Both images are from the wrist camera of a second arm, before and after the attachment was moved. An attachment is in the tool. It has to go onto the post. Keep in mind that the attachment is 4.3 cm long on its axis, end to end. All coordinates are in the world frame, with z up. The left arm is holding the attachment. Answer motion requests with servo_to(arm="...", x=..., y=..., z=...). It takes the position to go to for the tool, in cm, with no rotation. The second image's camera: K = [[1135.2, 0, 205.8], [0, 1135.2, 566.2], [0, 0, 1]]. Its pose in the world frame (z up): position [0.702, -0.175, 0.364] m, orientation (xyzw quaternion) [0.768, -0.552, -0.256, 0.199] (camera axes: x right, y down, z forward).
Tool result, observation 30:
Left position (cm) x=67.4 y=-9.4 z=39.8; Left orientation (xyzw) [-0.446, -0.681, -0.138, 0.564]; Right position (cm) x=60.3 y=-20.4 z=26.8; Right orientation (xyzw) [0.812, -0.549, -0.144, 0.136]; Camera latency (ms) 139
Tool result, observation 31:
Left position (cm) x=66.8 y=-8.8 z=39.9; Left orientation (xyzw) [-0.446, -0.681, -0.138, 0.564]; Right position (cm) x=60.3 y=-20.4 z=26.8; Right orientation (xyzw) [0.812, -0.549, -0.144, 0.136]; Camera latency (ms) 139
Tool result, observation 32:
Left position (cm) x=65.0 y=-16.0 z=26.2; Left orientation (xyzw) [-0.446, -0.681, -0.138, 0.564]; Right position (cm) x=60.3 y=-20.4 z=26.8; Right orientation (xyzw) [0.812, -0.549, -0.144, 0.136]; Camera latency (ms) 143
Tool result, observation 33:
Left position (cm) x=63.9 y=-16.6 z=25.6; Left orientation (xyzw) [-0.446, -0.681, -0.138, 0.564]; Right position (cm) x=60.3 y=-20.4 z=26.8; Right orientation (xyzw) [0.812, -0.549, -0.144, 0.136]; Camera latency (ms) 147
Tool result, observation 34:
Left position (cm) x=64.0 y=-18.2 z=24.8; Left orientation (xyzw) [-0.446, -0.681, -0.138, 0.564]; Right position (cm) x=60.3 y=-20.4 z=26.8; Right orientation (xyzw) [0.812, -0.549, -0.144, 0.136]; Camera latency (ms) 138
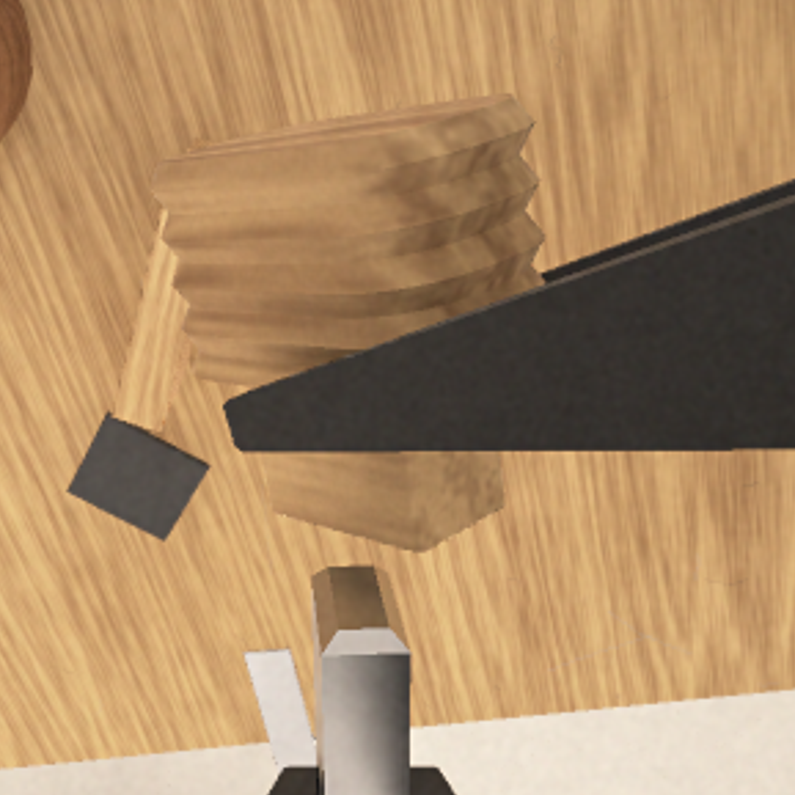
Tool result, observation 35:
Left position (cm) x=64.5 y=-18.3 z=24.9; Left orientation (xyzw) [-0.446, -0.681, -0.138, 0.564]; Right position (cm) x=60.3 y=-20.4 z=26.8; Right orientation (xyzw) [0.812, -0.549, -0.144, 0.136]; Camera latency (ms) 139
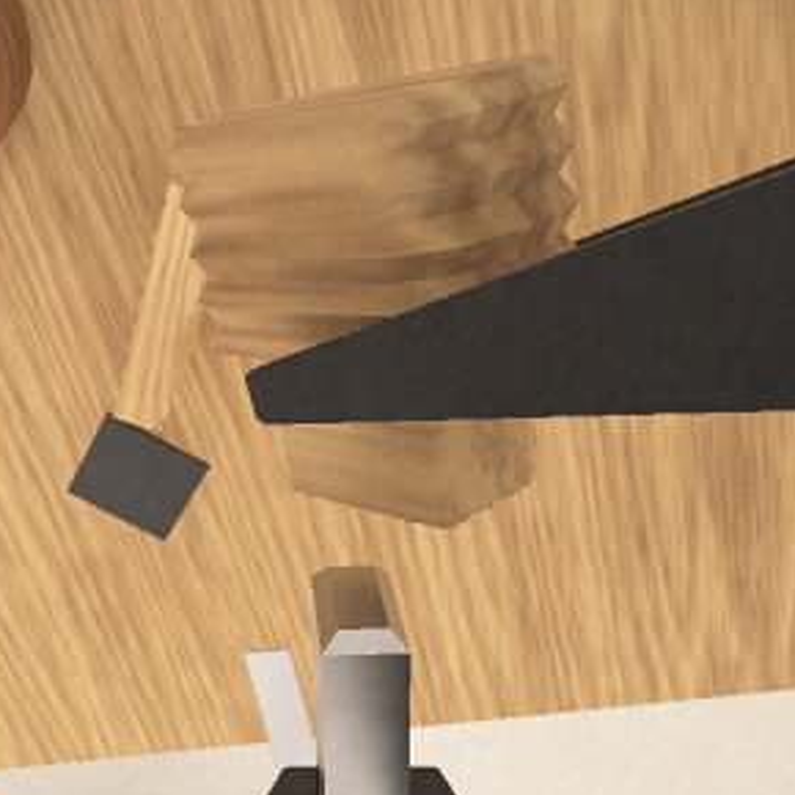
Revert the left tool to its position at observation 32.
servo_to(arm="left", x=65.0, y=-16.0, z=26.2)

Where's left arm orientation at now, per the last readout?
[-0.446, -0.681, -0.138, 0.564]
